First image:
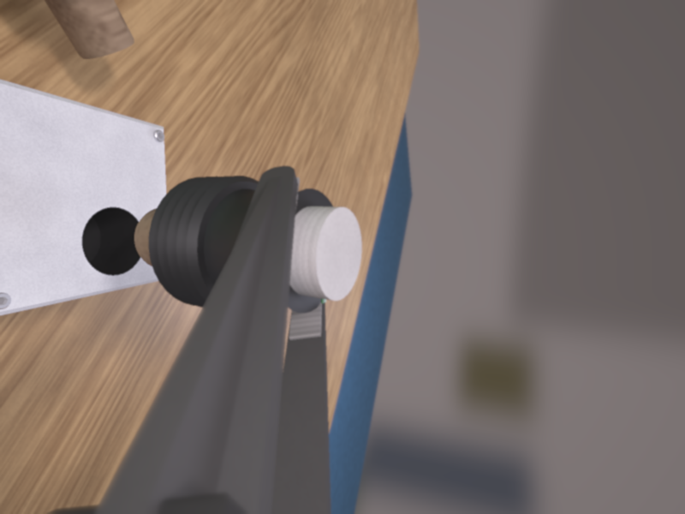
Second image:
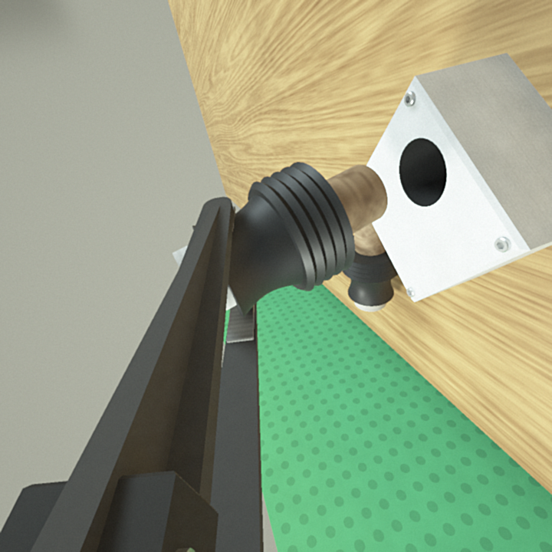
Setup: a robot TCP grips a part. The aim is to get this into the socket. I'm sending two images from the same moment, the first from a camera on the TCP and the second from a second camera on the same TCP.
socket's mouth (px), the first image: (115, 241)
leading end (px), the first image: (163, 238)
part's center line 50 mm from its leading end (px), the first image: (255, 246)
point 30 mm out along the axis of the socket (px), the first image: (171, 245)
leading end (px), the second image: (367, 192)
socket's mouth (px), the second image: (420, 173)
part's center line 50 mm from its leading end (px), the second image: (270, 244)
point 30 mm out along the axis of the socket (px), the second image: (360, 192)
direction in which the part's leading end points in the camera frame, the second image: [0.85, -0.48, 0.21]
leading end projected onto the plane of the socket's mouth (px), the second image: (416, 176)
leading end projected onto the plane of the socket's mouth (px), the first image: (116, 235)

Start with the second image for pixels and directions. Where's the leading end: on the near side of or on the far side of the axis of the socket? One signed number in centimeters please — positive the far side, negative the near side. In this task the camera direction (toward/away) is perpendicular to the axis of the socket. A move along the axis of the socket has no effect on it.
+0.3

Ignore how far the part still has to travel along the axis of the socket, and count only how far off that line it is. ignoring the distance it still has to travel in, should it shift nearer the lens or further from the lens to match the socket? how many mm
nearer the lens, 3 mm

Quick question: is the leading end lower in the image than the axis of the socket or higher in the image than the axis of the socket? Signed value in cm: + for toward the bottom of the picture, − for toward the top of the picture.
+0.1

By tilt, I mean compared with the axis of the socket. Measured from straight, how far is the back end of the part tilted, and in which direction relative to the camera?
4°, toward the camera

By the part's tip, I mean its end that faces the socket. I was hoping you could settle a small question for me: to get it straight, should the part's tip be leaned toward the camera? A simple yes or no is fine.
Yes

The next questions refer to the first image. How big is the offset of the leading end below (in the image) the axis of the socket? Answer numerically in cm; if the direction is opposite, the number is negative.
-0.3

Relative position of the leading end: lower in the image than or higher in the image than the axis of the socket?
higher
